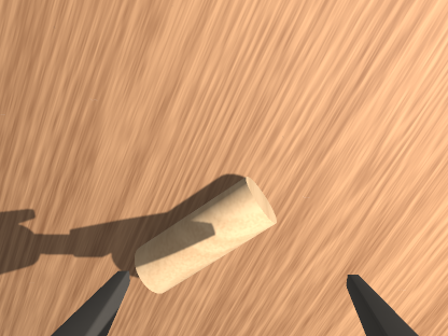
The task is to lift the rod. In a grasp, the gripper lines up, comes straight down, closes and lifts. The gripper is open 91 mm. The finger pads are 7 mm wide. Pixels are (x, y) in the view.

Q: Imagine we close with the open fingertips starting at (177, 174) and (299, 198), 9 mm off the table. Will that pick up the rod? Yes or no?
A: No
